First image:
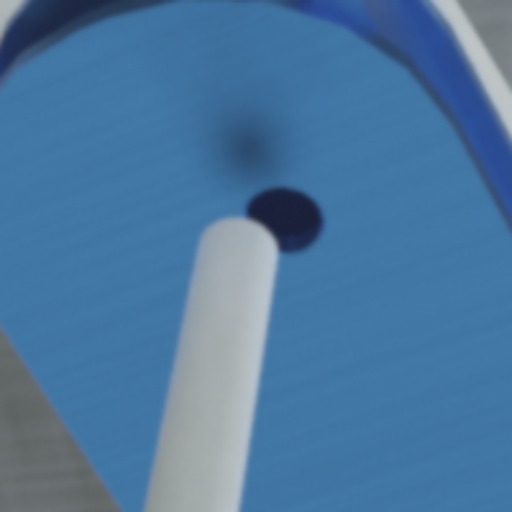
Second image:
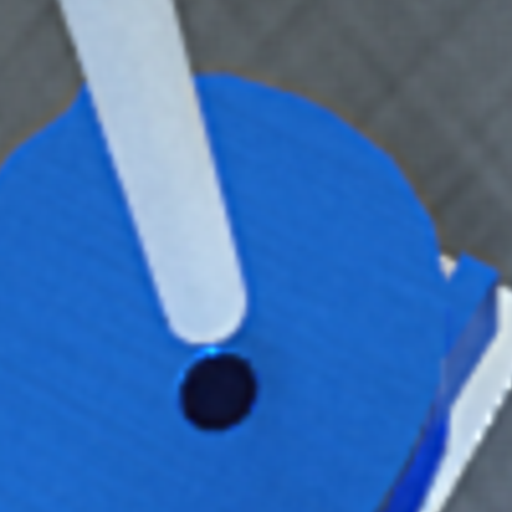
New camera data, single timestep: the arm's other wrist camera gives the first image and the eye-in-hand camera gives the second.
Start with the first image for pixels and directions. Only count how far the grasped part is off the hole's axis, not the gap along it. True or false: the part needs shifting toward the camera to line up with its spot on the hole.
False

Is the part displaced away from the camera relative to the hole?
No

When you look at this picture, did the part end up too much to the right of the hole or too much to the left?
left

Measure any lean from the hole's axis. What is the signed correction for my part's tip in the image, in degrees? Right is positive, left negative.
-2°
